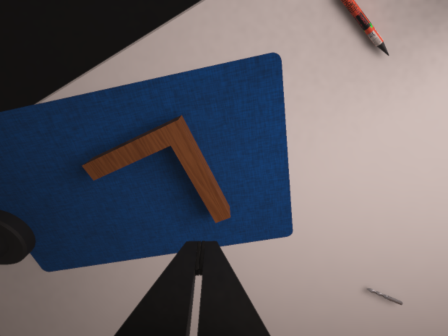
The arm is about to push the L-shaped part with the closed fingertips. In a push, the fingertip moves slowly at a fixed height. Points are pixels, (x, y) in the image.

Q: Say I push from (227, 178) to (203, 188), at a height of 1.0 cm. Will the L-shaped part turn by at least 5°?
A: Yes

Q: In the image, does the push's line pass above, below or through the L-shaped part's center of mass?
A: Below it

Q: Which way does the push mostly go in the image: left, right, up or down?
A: left
